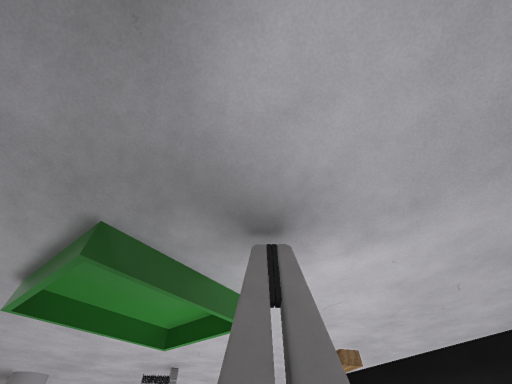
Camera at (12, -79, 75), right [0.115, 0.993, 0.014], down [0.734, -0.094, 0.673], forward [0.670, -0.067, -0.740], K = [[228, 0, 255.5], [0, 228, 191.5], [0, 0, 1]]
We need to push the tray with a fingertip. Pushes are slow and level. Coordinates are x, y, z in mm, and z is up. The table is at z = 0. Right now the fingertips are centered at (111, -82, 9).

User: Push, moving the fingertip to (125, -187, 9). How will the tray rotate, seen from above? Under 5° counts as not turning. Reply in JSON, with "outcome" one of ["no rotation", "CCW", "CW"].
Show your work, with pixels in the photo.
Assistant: The push goes from (271, 247) to (91, 275).
In the photo, it goes mostly left.
The center of mass is at (143, 299). Projected to the push's height, it's at (142, 303).
The push's line passes above the center of mass.
Pushing left, above the center of mass, turns it counterclockwise.
Answer: {"outcome": "CCW"}
